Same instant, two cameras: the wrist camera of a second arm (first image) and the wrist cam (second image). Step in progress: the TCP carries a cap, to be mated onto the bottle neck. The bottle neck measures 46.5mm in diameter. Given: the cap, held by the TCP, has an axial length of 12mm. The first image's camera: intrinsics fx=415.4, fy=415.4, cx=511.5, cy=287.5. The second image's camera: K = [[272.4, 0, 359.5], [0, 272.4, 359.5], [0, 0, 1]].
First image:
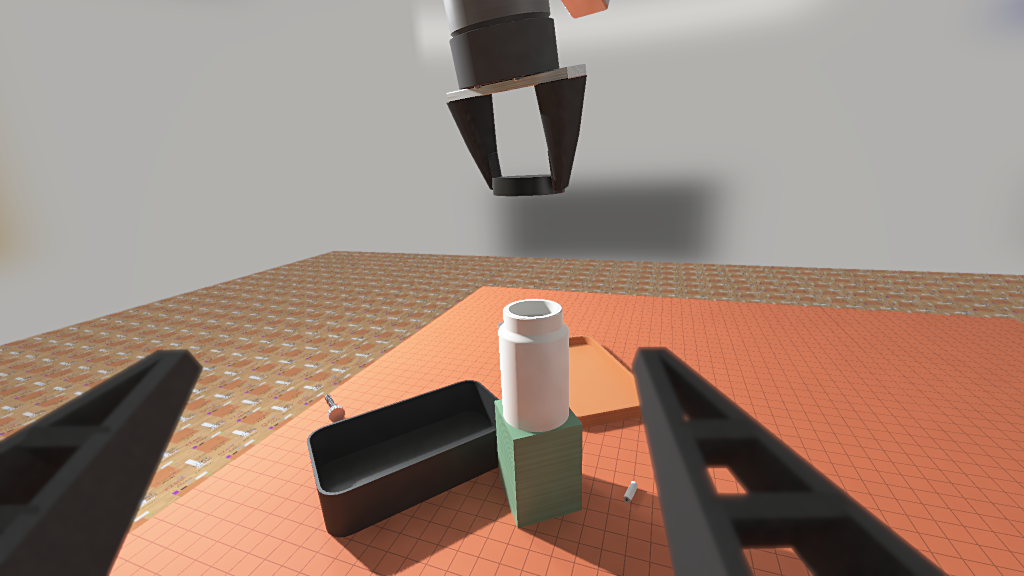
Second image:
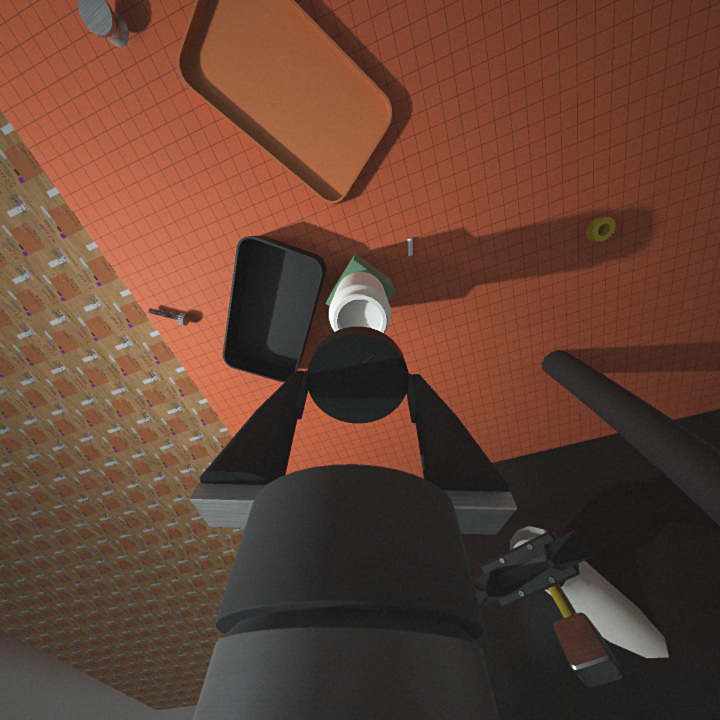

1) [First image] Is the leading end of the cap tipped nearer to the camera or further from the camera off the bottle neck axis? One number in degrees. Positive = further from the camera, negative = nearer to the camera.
0.0

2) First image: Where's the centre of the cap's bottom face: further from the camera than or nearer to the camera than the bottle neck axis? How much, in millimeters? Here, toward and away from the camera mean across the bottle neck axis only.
0.1 mm further

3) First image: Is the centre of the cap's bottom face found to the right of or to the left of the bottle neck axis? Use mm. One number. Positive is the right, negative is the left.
-0.2

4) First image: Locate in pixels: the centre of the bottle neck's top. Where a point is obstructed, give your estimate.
[532, 308]

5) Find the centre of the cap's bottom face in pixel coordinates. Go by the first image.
[528, 193]

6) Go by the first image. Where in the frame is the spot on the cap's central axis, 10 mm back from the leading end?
[528, 178]

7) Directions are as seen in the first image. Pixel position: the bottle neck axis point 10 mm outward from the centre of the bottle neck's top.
[532, 296]

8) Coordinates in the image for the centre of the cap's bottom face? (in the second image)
[358, 371]

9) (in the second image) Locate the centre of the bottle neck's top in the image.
[359, 321]

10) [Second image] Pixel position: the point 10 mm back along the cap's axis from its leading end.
[357, 380]

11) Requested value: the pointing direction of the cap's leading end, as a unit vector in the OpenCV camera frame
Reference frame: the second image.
[0.01, -0.43, 0.90]

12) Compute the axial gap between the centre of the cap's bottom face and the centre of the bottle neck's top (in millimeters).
87.9

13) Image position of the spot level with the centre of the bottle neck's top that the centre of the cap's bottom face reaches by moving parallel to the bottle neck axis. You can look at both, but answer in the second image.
[359, 322]

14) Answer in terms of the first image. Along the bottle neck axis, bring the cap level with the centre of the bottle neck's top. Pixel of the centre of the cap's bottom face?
[532, 308]
